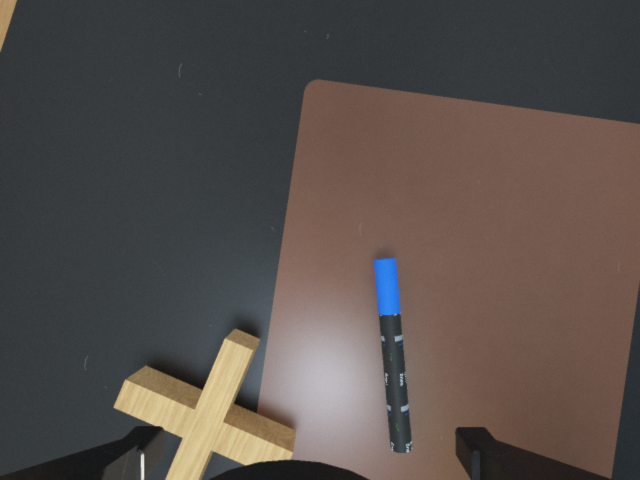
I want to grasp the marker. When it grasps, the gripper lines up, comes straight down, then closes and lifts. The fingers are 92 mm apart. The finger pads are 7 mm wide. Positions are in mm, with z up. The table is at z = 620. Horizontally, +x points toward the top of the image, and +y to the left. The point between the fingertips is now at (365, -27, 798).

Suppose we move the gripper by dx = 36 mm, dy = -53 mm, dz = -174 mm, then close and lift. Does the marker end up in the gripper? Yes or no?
Yes
